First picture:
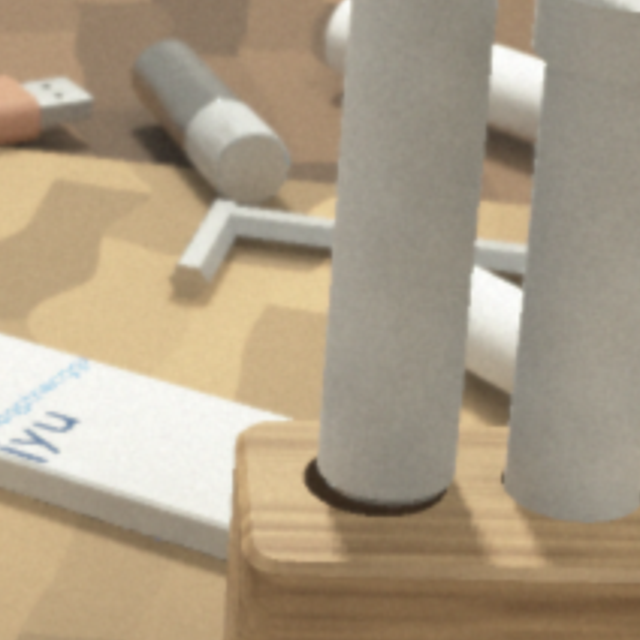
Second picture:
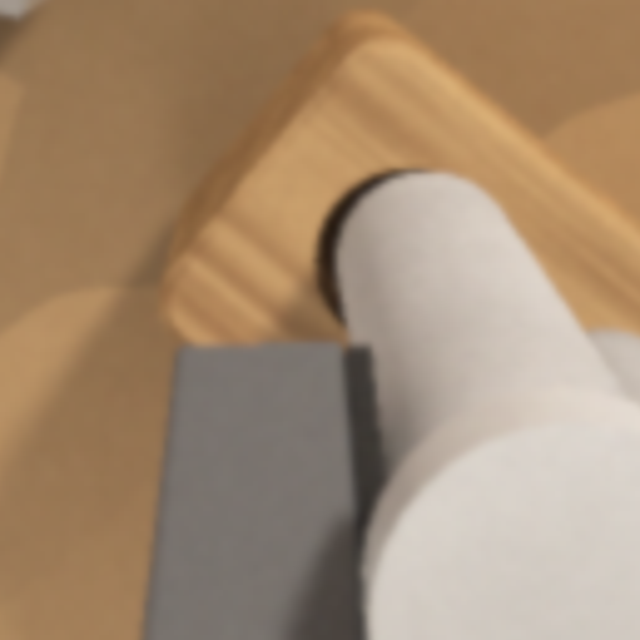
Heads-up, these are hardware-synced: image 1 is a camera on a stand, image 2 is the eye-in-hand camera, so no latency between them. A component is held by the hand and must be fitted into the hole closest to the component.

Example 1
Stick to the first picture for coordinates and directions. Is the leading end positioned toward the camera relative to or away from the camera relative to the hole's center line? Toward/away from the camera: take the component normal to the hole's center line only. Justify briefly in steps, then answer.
Leading end at (385, 474), hole at (375, 480)
Gap along the axis ≈ 0.1 mm
Pushed straight in, it lands at (385, 475)
Its miss has a component of 5.7 px away from the camera
Scale that way ≈ 4.68 px/mm
Offset = 5.7 / 4.68 = 1.2 mm
Answer: Away
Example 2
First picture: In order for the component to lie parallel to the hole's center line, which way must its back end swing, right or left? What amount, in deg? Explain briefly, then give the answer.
Leading end at (385, 474)
50 mm back along its center line: (421, 26)
If it were straight, that would be at (421, 26)
The difference has a component of 0.0 px left
At about 10.1 px/mm, that's 0.0 / 10.1 = 0.0 mm
Its back end leans asin(0.0 / 50) = 0° that way
Answer: 0 degrees
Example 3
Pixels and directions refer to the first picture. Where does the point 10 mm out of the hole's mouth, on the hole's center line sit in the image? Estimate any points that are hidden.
(381, 394)
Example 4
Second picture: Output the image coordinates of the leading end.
(426, 259)
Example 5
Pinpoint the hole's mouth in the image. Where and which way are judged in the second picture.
(406, 260)
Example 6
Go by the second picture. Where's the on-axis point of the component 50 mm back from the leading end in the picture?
(476, 383)
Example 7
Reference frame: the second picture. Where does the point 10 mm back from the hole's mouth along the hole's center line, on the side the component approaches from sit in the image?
(413, 280)
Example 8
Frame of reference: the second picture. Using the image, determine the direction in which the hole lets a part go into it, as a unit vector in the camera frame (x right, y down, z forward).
[0.02, -0.11, 0.99]
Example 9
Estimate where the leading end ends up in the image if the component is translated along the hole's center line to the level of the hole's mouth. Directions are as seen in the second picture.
(426, 259)
